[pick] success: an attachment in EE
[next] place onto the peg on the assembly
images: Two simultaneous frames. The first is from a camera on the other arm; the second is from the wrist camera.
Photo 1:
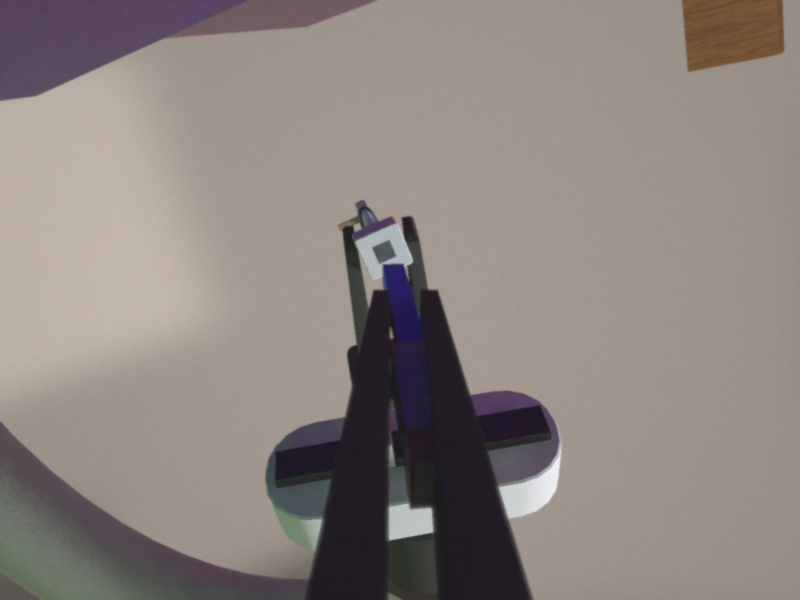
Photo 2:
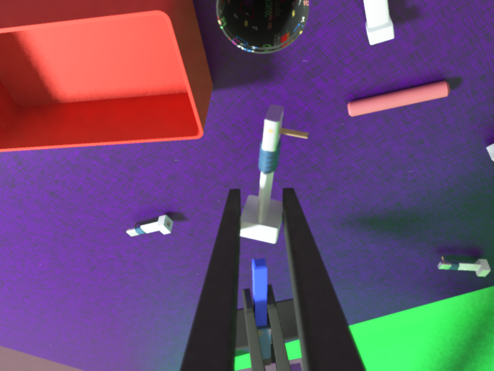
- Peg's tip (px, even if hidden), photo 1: [392, 272]
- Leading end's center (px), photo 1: [384, 251]
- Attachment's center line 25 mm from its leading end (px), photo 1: [373, 231]
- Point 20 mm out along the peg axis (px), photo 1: [387, 248]
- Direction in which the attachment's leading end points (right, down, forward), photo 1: [0.18, 0.37, -0.91]
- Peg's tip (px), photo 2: [259, 262]
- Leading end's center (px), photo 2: [261, 226]
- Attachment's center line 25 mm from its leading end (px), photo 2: [266, 181]
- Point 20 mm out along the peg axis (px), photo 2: [259, 233]
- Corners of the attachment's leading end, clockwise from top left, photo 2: [247, 209], [282, 217], [275, 244], [238, 235]
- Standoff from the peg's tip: 29.0 mm
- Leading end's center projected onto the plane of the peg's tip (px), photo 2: [261, 270]
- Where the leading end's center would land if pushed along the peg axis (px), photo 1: [392, 287]

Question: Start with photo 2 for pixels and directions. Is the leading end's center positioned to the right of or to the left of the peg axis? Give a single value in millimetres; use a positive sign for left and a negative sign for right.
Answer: -0.9

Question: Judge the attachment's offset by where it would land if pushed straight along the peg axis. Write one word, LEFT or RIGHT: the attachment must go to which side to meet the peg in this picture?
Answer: LEFT

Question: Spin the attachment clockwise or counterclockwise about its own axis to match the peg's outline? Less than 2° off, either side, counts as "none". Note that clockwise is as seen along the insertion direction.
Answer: Counterclockwise

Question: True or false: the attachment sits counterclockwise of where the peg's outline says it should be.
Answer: False.

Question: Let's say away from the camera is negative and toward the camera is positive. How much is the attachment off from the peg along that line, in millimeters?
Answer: +4.7 mm

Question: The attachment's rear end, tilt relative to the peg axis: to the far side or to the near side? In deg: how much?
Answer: 3° to the near side

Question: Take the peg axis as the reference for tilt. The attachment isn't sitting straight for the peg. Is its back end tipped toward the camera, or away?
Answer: Toward

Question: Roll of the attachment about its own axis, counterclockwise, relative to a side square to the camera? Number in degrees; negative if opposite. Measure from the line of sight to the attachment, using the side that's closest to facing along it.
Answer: -7

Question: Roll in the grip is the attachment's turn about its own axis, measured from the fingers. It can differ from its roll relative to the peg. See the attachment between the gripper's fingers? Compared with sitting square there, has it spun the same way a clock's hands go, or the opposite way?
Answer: It has spun the same way as a clock's hands, by 14°.

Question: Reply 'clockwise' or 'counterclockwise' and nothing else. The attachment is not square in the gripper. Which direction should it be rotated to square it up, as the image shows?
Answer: counterclockwise
